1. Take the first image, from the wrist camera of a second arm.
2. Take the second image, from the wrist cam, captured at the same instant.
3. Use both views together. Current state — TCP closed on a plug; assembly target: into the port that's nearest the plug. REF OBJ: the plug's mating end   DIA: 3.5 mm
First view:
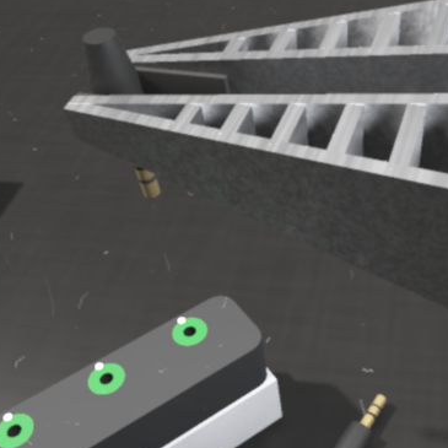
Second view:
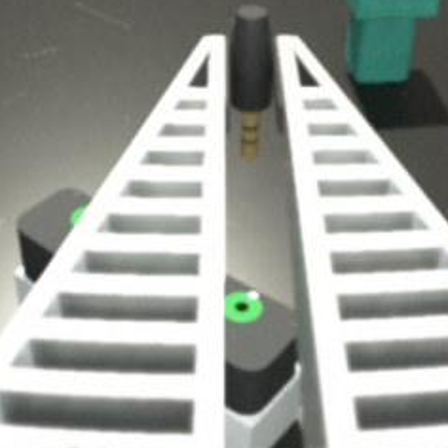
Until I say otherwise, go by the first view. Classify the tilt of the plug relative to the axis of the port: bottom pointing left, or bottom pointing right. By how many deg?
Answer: right, 1°
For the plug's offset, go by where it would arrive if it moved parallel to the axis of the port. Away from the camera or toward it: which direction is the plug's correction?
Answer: Away from the camera.
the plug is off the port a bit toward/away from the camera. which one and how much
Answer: toward, 1.9 mm
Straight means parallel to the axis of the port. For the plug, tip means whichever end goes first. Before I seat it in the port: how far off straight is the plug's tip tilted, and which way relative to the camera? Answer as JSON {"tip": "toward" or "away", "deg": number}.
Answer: {"tip": "away", "deg": 2}
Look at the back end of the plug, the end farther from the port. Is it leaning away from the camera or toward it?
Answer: Toward it
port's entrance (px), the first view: (189, 331)
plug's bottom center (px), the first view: (152, 194)
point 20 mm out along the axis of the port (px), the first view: (174, 283)
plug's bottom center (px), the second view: (249, 155)
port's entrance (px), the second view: (241, 307)
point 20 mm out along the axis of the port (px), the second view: (245, 250)
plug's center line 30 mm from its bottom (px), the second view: (251, 32)
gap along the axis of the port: 49.9 mm
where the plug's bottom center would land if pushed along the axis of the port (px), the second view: (238, 313)
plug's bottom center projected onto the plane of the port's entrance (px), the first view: (195, 335)
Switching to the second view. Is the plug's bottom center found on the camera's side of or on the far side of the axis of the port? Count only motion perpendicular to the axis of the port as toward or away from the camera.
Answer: camera's side
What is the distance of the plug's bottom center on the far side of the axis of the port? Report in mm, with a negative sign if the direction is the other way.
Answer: -2.3
